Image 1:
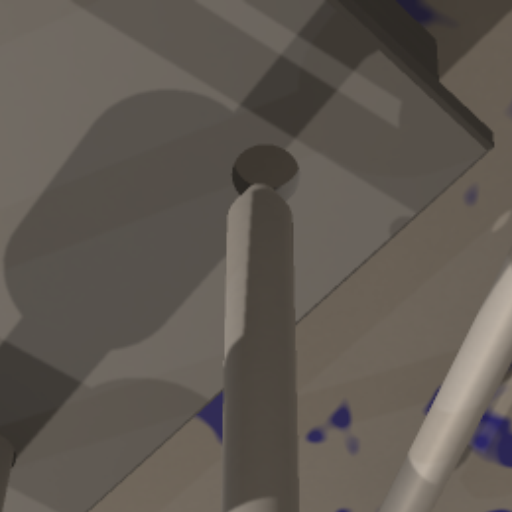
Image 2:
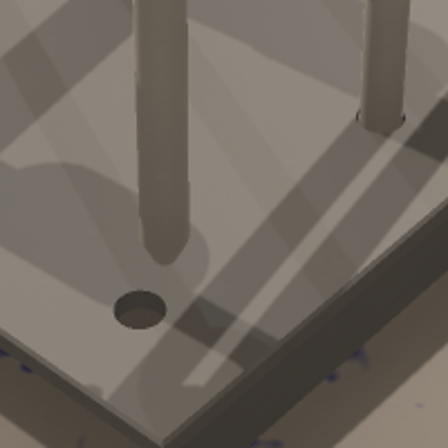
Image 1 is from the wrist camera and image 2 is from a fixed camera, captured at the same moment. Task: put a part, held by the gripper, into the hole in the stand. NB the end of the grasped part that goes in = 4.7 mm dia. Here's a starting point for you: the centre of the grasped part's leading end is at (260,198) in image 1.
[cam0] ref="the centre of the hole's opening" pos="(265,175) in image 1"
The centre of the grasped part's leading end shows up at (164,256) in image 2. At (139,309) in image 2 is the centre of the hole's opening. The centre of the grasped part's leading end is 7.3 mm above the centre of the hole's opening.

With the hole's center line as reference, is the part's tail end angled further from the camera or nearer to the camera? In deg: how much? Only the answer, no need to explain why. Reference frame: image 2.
2° nearer
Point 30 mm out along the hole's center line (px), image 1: (249,431)
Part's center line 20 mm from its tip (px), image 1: (260,370)
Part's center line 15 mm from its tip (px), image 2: (162,144)
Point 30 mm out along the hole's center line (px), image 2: (130,76)
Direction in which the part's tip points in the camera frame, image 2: [0.00, 0.70, 0.71]
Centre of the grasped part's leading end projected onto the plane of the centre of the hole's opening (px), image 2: (166,308)
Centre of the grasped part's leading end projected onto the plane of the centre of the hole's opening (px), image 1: (263,144)
